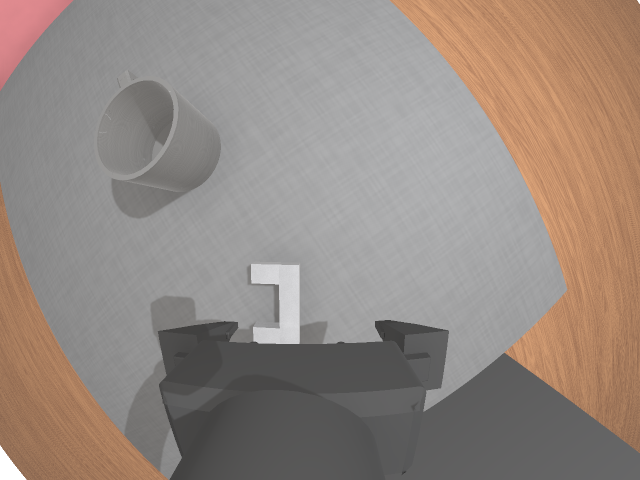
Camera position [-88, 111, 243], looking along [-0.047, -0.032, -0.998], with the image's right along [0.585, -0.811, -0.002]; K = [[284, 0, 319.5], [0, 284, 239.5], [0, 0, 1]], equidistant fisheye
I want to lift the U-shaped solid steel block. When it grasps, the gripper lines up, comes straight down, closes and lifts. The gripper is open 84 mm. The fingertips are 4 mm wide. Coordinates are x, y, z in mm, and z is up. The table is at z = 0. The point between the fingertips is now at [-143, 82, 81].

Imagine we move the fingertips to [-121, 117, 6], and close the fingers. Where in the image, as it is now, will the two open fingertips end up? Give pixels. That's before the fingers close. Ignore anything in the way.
[242, 251] and [341, 250]

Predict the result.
The fingers miss it, and close on air.

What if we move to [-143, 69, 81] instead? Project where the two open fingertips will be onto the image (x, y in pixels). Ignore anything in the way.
[254, 336] and [390, 334]

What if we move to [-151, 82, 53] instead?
[243, 319] and [360, 319]
